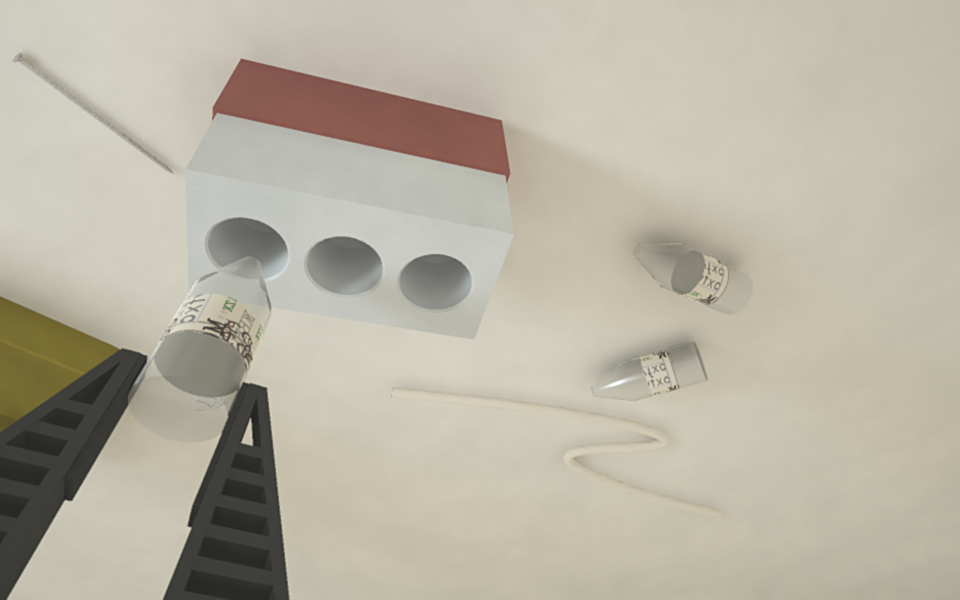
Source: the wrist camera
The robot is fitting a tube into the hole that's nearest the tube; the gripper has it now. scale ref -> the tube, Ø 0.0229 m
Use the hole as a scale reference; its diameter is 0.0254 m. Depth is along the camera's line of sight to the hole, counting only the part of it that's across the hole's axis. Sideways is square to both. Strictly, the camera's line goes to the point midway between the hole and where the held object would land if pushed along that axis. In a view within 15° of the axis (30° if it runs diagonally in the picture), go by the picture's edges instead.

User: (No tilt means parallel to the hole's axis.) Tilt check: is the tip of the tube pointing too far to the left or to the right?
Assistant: right
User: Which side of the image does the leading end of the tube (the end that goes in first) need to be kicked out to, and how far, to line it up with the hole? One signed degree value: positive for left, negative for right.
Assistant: 4.5°
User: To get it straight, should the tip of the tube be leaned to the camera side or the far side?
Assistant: Lean it 2.7° to the camera side.
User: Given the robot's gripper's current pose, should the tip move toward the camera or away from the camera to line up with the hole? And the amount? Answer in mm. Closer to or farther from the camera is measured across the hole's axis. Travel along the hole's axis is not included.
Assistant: Away, 3.4 mm
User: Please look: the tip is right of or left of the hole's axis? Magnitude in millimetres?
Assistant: Right, 2.2 mm
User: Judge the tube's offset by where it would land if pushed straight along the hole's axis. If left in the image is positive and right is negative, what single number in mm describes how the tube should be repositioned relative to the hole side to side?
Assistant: +2.2 mm
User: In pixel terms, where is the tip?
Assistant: (251, 264)
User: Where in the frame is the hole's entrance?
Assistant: (248, 251)
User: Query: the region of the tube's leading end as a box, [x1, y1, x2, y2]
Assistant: [242, 256, 260, 271]
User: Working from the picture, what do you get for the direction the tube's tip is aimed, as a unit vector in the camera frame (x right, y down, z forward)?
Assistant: [0.00, -0.61, 0.80]
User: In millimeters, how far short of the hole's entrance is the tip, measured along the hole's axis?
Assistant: 9.4 mm
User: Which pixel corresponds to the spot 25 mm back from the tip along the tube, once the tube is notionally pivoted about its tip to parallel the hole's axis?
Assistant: (232, 318)
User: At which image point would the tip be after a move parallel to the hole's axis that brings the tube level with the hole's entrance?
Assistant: (257, 246)
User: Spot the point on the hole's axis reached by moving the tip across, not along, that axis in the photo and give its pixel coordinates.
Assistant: (241, 269)
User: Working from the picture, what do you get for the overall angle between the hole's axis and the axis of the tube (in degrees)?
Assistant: 5.2°
